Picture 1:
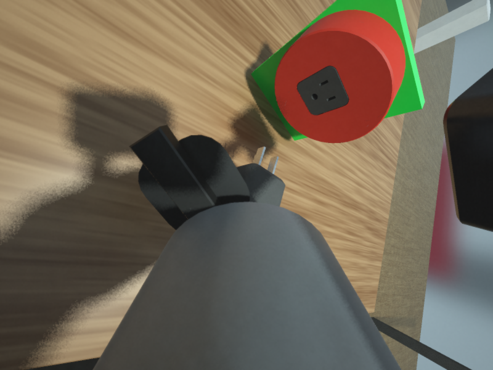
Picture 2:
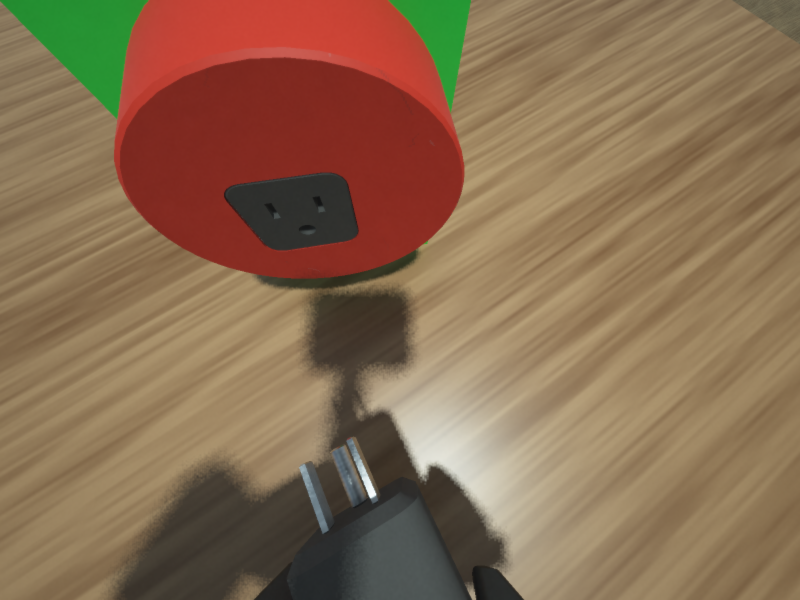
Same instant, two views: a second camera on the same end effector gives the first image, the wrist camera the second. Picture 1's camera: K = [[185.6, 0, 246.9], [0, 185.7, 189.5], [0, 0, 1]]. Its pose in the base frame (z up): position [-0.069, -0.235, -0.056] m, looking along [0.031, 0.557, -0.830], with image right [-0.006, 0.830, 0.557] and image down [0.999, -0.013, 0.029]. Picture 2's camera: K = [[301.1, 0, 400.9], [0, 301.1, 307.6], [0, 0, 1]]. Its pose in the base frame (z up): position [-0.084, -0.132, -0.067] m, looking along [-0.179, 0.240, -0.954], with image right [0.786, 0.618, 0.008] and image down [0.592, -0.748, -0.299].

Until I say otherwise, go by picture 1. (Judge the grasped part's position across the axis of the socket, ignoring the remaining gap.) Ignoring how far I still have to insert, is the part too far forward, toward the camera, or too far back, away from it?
It's too far back.
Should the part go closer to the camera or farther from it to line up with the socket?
Closer
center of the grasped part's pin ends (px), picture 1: [263, 153]
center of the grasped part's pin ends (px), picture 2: [332, 448]
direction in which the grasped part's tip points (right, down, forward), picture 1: [0.30, -0.92, 0.26]
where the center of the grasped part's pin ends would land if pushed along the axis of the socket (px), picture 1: [304, 100]
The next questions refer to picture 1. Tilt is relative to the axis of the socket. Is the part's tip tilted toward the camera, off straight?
Yes.
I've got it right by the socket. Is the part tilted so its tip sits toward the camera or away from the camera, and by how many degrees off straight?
Tip toward the camera, 4°
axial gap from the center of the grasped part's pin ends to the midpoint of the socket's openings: 64.1 mm
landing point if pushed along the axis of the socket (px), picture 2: [312, 244]
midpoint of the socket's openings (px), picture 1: [321, 93]
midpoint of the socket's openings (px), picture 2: [301, 218]
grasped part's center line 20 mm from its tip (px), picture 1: [255, 179]
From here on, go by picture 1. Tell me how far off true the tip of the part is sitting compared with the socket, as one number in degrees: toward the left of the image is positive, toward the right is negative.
18°
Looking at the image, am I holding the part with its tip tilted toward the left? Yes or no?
Yes
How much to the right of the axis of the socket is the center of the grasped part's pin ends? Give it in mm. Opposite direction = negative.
-7.4
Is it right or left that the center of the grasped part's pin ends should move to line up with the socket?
right
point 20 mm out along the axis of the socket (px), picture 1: [309, 109]
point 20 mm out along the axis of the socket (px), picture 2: [307, 281]
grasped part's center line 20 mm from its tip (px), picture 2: [363, 525]
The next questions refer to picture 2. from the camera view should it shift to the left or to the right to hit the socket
to the left
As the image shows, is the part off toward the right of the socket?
Yes
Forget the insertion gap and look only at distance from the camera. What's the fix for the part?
Move it toward the camera.
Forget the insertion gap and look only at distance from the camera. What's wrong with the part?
Too far from the camera.
